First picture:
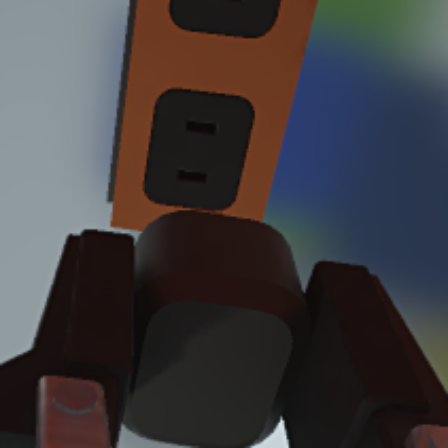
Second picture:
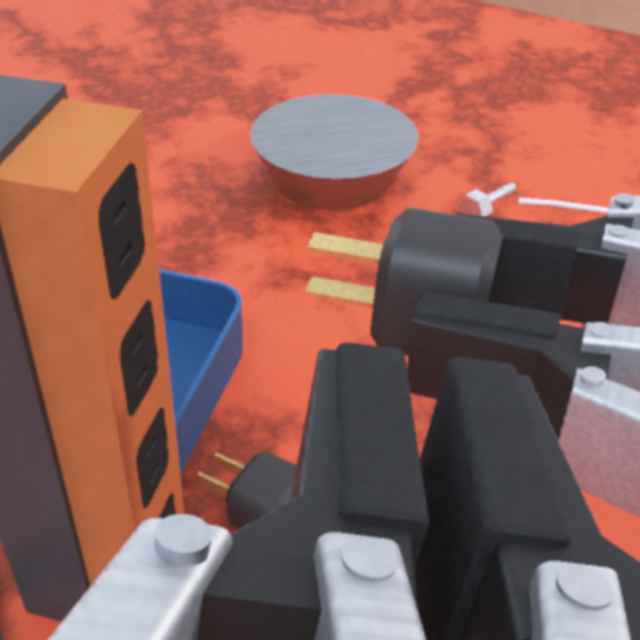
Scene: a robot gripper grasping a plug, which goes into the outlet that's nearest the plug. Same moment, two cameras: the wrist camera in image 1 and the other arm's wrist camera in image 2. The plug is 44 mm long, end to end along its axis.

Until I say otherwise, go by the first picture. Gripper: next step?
It's lined up and straight, so guide it straight in.
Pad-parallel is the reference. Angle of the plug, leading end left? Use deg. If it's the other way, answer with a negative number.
-3
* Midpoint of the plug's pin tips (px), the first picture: [199, 243]
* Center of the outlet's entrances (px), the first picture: [196, 152]
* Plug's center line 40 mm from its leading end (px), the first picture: [206, 366]
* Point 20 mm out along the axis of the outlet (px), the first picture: [198, 183]
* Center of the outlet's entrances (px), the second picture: [123, 232]
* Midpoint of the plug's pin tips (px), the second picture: [309, 264]
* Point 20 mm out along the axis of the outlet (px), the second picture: [196, 245]
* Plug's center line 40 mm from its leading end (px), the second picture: [473, 294]
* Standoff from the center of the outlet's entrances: 49 mm
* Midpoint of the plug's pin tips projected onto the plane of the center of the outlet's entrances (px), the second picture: [123, 231]
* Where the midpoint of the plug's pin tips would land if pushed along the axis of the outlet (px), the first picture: [196, 153]
